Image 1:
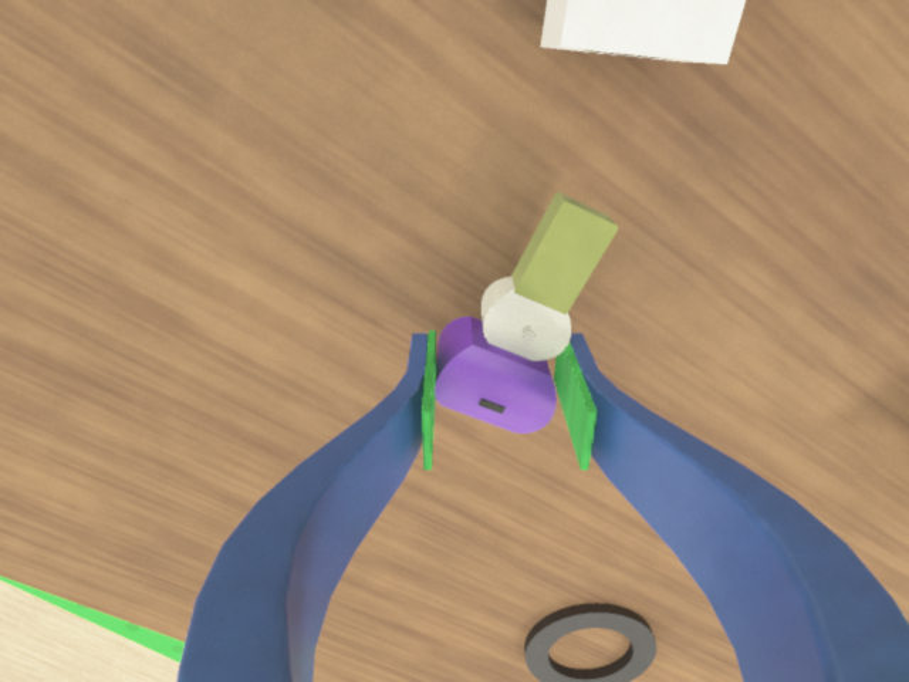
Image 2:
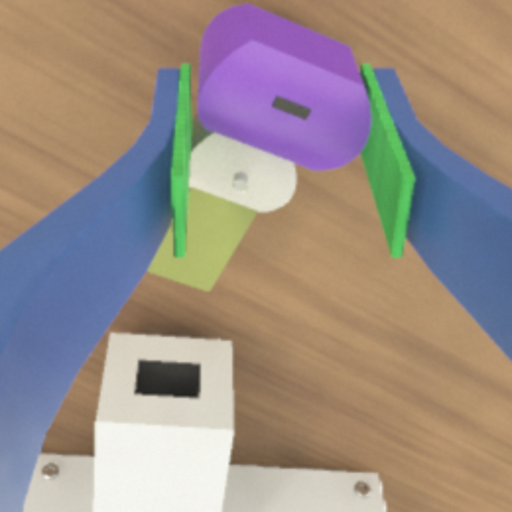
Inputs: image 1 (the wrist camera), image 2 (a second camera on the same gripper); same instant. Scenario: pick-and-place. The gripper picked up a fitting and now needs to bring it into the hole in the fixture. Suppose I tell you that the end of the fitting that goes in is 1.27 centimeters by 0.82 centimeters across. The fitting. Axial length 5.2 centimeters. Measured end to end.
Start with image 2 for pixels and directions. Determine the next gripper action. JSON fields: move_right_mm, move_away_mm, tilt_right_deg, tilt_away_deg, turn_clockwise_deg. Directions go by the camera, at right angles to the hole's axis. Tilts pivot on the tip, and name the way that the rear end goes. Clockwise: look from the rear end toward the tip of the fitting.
{"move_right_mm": -0.1, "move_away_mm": -2.7, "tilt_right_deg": -19, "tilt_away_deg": 0, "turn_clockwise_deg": 0}
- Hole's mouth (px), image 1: (624, 54)
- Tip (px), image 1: (587, 208)
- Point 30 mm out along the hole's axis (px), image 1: (588, 223)
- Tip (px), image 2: (178, 267)
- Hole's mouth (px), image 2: (168, 378)
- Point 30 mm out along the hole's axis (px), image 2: (178, 267)
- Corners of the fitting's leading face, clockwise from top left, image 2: (151, 243), (207, 262), (207, 291), (147, 271)
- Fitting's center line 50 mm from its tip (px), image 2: (299, 52)
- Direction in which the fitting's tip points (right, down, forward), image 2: [-0.41, 0.80, 0.43]
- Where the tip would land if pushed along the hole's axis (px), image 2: (169, 368)
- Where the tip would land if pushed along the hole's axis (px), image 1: (619, 54)
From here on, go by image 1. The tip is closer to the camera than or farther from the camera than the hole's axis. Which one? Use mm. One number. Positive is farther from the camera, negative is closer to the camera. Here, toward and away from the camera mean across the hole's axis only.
+2.5
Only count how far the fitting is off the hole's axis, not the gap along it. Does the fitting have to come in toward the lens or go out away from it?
in
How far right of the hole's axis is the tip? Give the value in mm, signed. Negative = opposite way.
-0.9
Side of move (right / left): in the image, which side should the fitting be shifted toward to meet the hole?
Right
